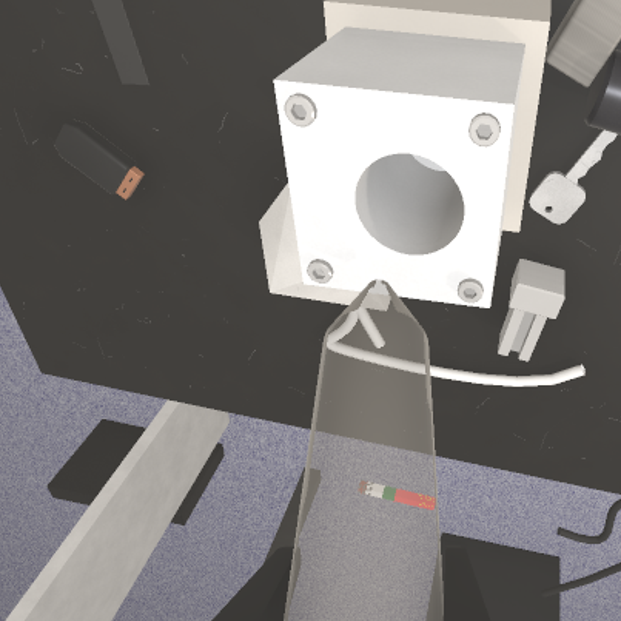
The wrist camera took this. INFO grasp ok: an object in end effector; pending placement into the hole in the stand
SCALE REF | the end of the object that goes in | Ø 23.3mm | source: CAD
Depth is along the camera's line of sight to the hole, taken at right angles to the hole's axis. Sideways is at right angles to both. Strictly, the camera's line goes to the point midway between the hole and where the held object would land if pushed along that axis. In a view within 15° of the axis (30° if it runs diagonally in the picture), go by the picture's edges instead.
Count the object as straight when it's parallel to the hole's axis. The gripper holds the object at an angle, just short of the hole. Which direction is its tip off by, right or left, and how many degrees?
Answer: Left, 13 degrees

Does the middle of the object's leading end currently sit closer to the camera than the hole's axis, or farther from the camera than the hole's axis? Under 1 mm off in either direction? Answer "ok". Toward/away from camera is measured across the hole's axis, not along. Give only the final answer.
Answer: Farther

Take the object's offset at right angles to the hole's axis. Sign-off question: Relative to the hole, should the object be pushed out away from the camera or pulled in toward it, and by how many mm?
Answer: In toward the camera, 21.4 mm
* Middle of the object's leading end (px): (378, 288)
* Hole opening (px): (409, 207)
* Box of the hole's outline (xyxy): [355, 153, 464, 255]
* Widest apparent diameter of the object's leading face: 23 px
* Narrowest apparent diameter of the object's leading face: 18 px
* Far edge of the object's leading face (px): (375, 297)
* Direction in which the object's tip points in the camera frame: [-0.08, -0.67, 0.74]
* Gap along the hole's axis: 5.8 mm
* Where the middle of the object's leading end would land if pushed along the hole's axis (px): (384, 275)
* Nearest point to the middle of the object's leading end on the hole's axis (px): (404, 219)
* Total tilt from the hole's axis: 13°
